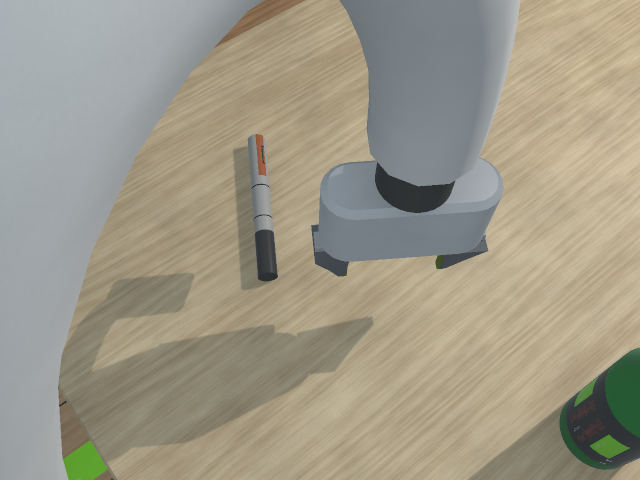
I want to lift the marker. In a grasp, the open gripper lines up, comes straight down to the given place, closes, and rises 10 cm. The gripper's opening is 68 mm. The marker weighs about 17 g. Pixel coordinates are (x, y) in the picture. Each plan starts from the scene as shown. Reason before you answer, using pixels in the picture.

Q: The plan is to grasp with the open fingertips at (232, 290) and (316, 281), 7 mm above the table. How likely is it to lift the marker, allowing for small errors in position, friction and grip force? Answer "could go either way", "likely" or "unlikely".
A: Way in: clear.
Between the pads: nothing. They close 5 mm to the side of it.
Answer: unlikely

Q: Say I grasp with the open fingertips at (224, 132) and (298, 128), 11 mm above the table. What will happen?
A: Way in: clear.
Between the pads: nothing. They close 5 mm to the side of it.
Answer: The fingers miss it, and close on air.
